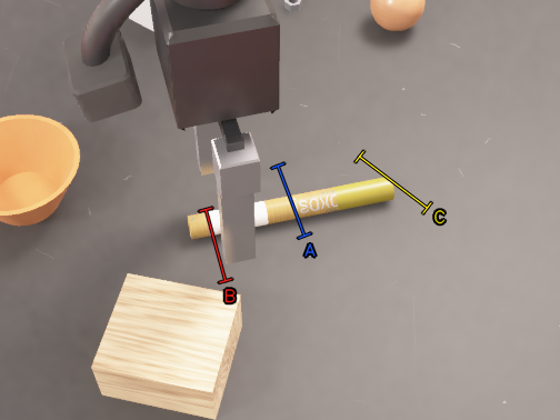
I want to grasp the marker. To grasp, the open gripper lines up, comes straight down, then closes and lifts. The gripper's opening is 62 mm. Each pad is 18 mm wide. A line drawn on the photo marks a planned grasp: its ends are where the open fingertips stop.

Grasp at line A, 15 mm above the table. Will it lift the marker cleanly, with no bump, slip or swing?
No.
